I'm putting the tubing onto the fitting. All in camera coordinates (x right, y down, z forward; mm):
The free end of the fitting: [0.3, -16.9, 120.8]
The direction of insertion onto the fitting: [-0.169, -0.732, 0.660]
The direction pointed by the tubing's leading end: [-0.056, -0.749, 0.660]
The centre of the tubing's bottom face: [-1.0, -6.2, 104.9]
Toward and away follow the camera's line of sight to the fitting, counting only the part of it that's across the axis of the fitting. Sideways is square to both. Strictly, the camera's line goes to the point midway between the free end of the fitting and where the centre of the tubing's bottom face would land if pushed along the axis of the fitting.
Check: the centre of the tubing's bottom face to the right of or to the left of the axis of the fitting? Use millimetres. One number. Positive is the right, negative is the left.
-4

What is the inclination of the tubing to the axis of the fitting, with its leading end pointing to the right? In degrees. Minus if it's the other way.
7

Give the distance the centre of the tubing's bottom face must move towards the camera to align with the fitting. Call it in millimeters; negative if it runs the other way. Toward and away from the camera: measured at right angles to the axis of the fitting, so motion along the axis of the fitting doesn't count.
-5
